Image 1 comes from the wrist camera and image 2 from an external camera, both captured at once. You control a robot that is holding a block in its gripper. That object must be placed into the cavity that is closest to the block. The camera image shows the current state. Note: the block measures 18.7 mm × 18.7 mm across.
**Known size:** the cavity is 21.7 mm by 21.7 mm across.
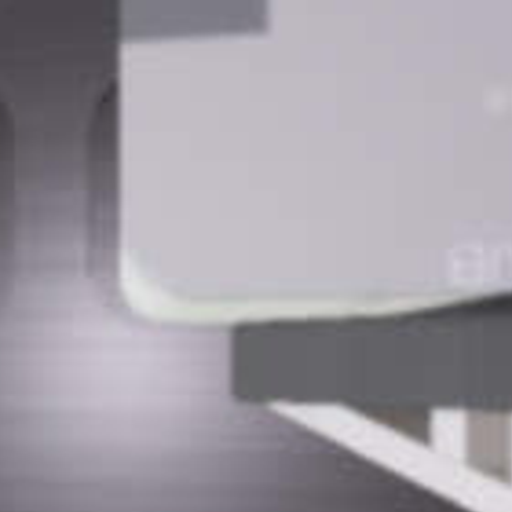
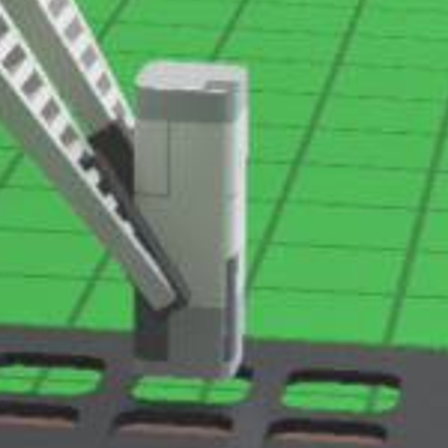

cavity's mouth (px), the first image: (229, 197)
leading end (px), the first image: (244, 208)
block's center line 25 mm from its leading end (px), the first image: (276, 167)
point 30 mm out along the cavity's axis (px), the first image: (263, 146)
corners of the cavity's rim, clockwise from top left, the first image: (90, 73), (377, 55), (377, 330), (90, 332)
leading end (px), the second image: (187, 362)
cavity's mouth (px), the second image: (191, 380)
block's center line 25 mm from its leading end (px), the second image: (189, 234)
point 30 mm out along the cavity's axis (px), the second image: (193, 226)
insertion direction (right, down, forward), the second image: [-0.06, 0.95, 0.30]
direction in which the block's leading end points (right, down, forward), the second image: [-0.05, 0.95, 0.30]
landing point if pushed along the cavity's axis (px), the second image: (187, 378)
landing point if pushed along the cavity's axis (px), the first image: (241, 211)

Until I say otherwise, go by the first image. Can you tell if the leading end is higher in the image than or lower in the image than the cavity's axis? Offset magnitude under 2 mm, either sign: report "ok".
ok

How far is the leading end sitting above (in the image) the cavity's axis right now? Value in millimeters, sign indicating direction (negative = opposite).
-1.2

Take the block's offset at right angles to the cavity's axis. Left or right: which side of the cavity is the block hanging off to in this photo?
right

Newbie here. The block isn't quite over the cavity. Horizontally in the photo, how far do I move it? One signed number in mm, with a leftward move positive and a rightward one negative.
+0.9 mm
